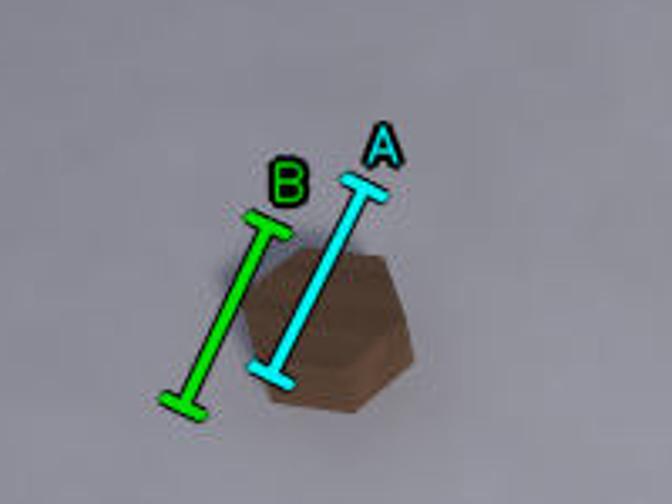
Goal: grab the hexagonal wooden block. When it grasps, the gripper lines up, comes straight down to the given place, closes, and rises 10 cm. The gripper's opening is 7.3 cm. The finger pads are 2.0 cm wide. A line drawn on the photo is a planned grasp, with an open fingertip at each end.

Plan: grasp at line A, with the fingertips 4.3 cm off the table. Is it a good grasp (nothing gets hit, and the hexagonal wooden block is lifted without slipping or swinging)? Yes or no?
No
